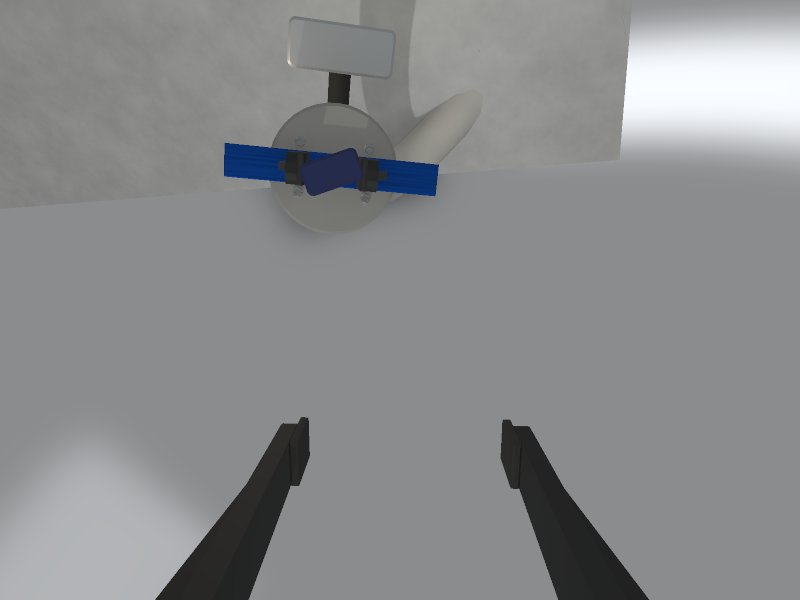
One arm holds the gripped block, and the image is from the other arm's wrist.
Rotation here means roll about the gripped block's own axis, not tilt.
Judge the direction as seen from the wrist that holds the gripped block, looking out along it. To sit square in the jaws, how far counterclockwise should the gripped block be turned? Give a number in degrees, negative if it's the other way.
24
